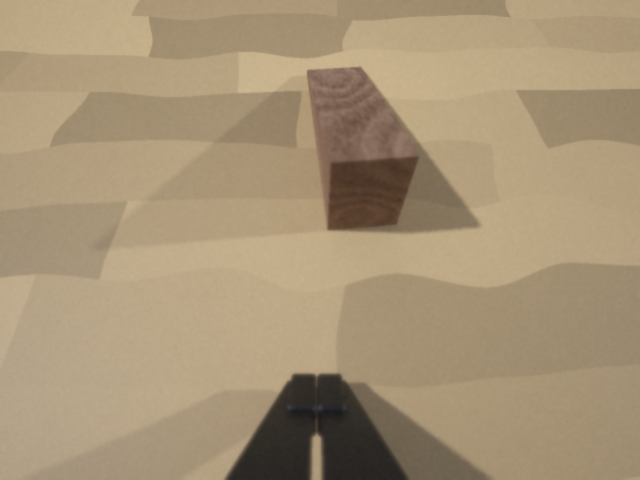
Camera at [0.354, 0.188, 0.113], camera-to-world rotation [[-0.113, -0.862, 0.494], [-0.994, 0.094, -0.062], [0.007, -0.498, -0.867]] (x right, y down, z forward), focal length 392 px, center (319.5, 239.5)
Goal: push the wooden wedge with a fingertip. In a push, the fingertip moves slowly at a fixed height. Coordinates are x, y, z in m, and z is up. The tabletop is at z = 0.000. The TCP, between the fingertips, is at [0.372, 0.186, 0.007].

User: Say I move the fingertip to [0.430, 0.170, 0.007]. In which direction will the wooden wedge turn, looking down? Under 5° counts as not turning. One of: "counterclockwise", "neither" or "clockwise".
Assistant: neither

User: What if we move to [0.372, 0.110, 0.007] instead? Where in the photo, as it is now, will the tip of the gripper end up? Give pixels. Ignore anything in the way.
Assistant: [595, 353]

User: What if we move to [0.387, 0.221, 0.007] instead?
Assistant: [182, 344]

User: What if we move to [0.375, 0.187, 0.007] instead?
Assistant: [313, 373]
